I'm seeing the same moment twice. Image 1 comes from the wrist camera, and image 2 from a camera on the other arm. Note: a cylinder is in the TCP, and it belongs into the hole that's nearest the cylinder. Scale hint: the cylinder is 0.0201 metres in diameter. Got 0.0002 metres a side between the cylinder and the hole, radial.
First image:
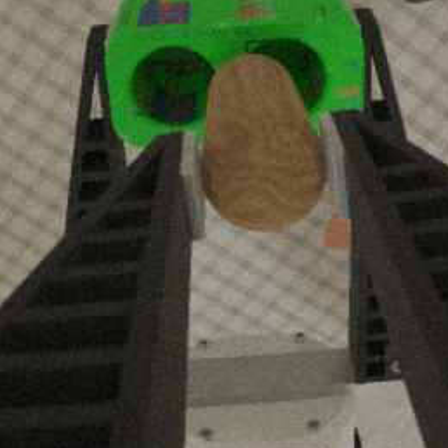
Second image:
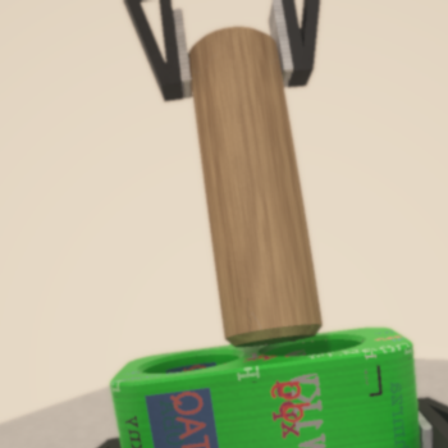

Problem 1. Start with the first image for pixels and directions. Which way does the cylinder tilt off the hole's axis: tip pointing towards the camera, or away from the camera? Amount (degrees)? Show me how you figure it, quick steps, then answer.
If it were straight, the cylinder would be seen about 24° from end-on
It's seen about 11° from end-on
Its rear end leans 24 - 11 = 13° towards the camera, so its tip points away from the camera
Final answer: Away, 13 deg

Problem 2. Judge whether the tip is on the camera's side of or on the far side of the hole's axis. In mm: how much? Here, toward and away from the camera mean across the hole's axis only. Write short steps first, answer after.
The first image: tip at x=251, y=95, hole at x=283, y=81
The second image: tip at x=275, y=341, hole at x=312, y=344
Let g be the gap along the axis, d the offset away from the first image's camera, and s the offset to the right in the first image
s ≈ -7.8 mm
In the first image it looks 1.6 mm out along the axis: 0.4 g + 0.92 d + 0.04 s = 1.6
In the second image it looks 1.6 mm out along the axis: 0.98 g - 0.17 d + 0.03 s = 1.6
Solving: g = 2.1 mm, d = 1.2 mm
Final answer: Far side, 1.2 mm
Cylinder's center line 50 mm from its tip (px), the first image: x=259, y=147
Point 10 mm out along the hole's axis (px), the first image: x=287, y=99
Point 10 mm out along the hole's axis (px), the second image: x=306, y=296
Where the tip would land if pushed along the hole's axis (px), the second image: x=276, y=351
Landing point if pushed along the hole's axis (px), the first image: x=251, y=92
